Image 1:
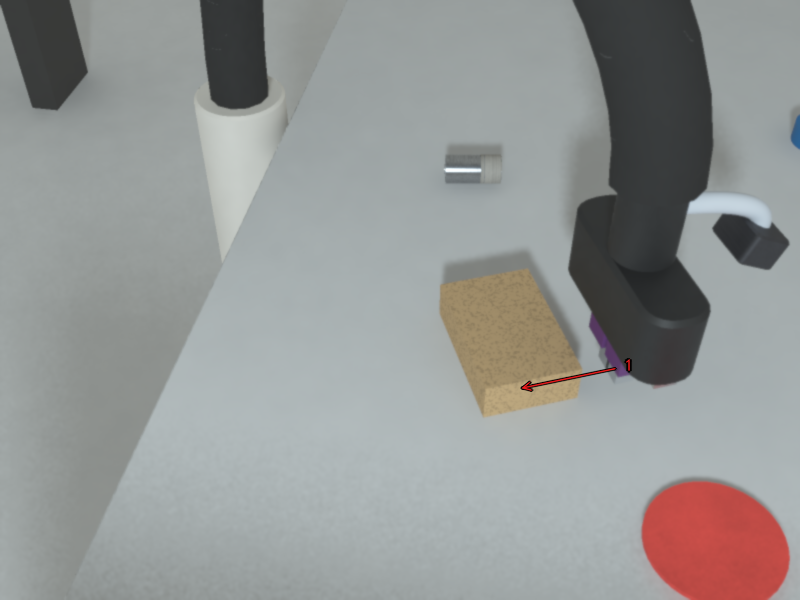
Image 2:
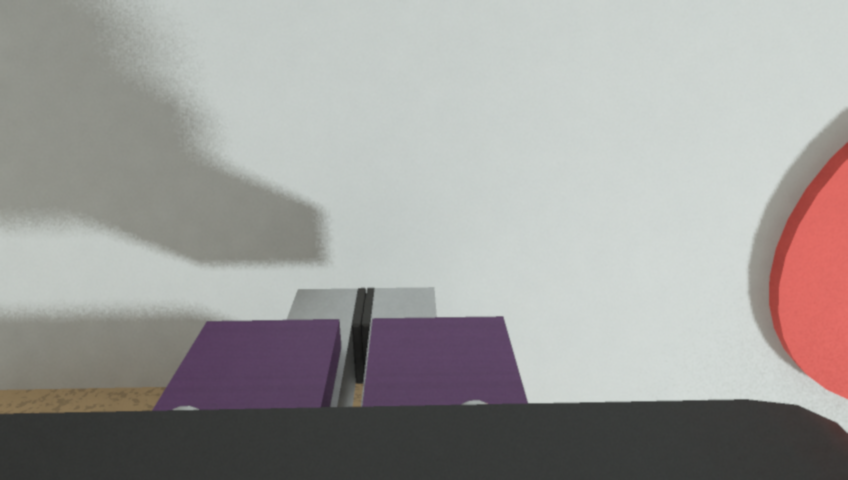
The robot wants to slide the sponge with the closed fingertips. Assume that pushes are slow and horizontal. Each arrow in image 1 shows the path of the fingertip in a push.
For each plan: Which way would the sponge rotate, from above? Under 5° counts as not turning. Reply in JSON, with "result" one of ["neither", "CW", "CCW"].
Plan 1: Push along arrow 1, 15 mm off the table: {"result": "CW"}
